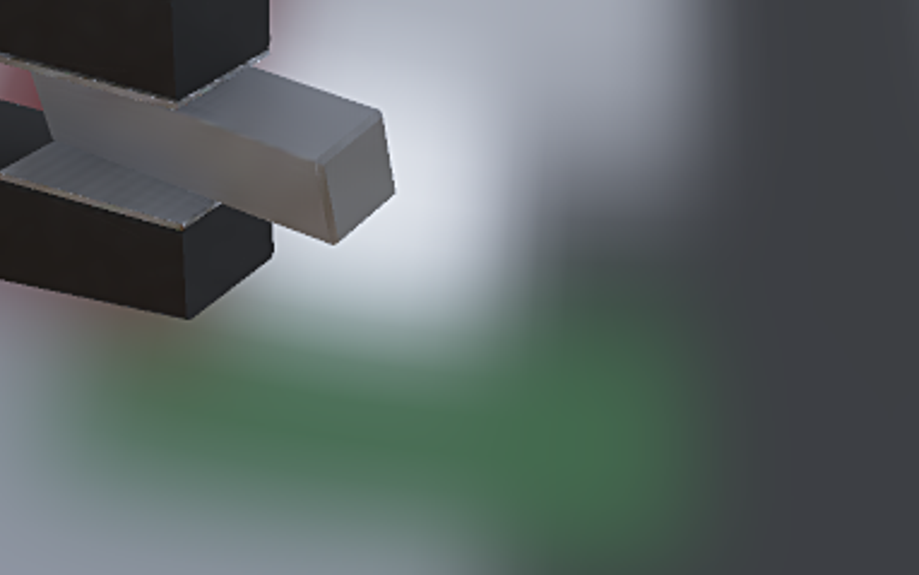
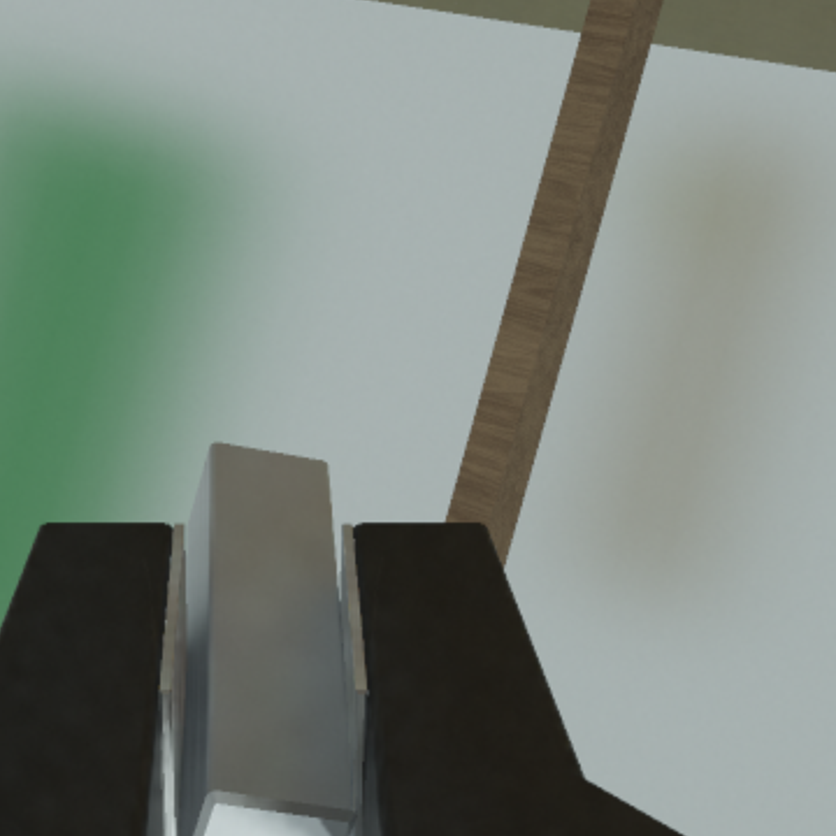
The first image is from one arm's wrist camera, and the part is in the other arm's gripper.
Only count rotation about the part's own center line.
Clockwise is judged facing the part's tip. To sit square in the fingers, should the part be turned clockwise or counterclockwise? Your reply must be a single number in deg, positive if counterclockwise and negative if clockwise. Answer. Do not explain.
-13
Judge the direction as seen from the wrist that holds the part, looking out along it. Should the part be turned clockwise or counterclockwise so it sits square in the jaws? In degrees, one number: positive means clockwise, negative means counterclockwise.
-13
